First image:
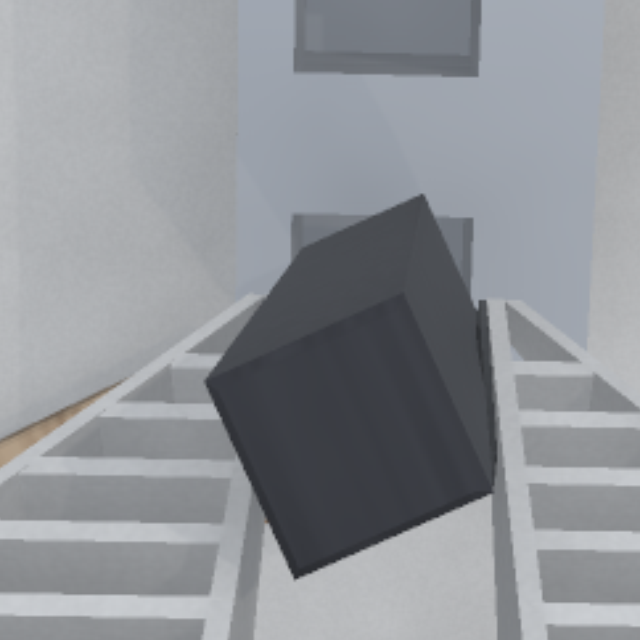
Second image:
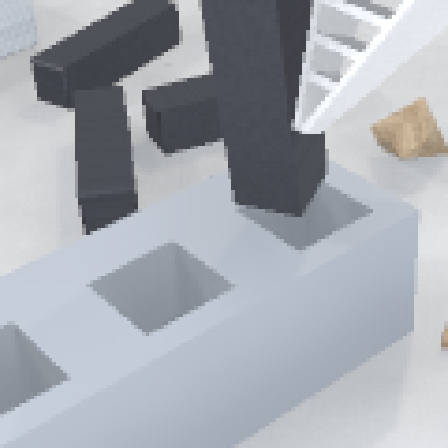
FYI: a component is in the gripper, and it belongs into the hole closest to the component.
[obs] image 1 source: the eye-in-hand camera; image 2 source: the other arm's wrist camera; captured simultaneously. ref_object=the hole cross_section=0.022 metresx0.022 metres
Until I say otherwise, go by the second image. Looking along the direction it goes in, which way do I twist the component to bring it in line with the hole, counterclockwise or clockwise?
Twist it 26° clockwise.
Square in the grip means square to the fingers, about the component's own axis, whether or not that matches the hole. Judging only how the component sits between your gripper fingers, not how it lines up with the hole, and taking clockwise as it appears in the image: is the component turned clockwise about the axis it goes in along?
No
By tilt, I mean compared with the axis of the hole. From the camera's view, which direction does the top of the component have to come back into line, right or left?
Right
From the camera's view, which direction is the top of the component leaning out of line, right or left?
Left
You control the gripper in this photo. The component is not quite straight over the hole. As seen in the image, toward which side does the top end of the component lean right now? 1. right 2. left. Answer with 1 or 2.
2
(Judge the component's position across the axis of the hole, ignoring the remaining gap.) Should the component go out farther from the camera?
Yes
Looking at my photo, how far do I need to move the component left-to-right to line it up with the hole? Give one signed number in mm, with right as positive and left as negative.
+4.7 mm
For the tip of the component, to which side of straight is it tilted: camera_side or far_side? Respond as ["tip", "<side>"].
["tip", "far_side"]
